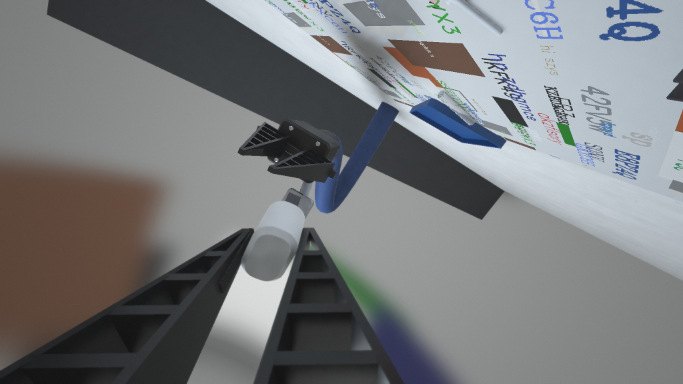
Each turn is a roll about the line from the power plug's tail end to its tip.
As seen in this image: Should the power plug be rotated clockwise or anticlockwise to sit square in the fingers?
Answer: Anticlockwise

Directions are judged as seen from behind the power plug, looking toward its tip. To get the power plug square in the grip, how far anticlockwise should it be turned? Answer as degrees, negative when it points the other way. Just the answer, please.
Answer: 28.9

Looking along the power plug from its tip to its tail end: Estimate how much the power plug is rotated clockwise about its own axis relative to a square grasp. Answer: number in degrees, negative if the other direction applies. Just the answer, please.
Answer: -28.9
